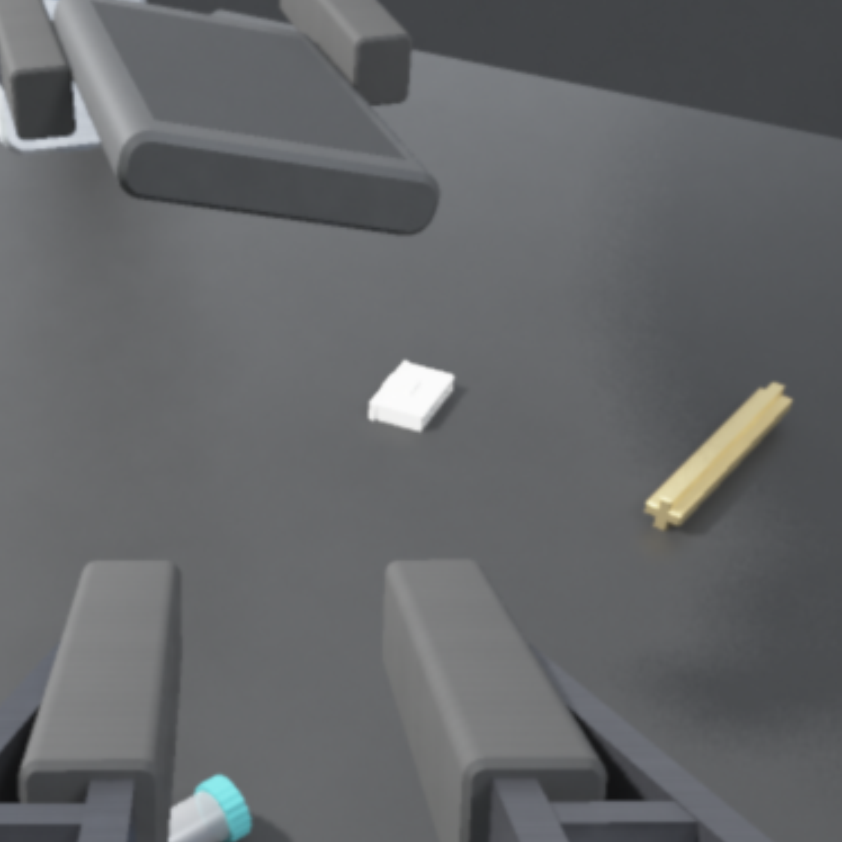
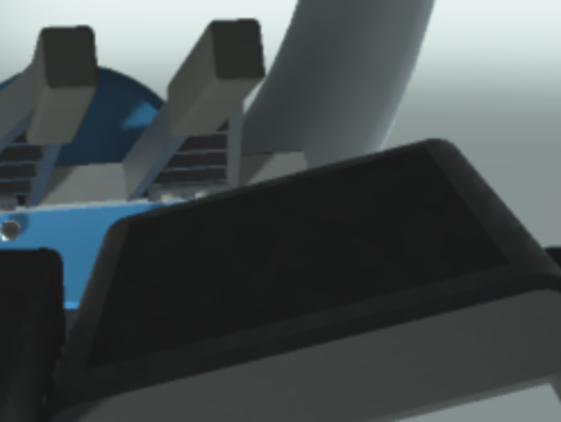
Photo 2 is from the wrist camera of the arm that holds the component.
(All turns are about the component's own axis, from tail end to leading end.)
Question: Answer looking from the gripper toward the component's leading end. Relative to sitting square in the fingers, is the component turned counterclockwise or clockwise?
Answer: Counterclockwise
